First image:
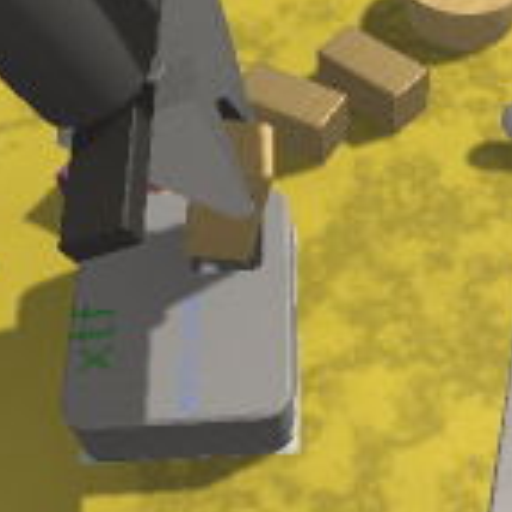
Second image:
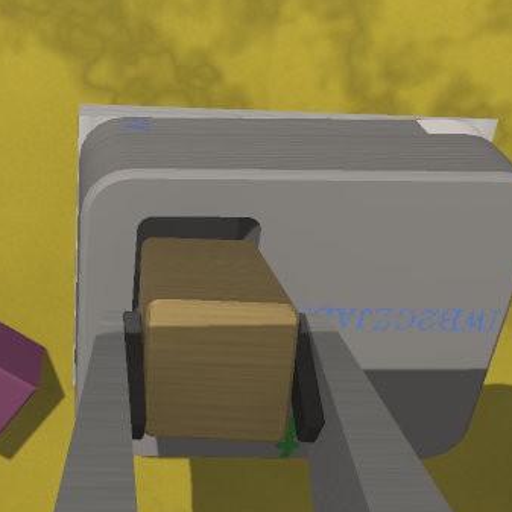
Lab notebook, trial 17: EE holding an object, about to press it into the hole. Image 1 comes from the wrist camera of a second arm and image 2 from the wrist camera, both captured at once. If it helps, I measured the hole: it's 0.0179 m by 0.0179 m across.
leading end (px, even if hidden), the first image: (218, 232)
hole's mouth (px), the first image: (227, 241)
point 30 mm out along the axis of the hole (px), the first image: (209, 168)
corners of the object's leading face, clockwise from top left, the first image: (188, 205), (249, 212), (249, 261), (185, 254)
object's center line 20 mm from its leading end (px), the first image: (230, 181)
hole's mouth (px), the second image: (194, 270)
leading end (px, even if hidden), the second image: (196, 293)
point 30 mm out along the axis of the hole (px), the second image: (225, 398)
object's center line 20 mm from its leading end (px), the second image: (208, 337)
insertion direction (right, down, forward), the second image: [0.02, -0.54, 0.84]
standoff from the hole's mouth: 3.8 mm
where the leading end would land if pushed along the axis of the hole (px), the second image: (192, 280)
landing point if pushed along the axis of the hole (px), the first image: (220, 241)
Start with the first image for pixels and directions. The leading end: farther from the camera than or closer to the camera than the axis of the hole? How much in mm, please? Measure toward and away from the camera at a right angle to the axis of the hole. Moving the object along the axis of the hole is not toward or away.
0.5 mm farther
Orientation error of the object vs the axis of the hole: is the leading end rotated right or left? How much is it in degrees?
16 degrees left
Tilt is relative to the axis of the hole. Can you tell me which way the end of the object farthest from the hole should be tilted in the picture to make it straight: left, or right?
Left
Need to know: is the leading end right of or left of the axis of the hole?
left
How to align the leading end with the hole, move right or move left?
right
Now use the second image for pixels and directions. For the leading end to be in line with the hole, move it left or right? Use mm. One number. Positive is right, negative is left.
0.6
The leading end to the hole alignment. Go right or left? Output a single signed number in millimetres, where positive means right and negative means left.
0.6
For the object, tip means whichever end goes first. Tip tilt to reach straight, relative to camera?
16° toward the camera.
